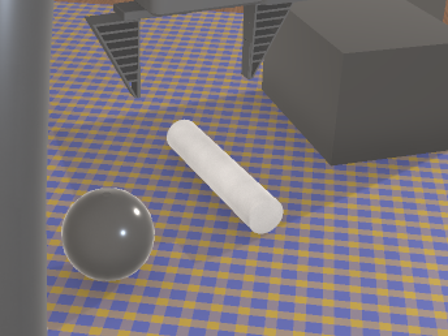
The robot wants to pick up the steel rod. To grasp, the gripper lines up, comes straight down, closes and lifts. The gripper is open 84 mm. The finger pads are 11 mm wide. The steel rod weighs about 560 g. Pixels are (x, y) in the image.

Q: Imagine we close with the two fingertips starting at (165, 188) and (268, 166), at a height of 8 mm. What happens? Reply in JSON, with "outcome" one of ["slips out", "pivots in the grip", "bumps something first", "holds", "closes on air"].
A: {"outcome": "holds"}
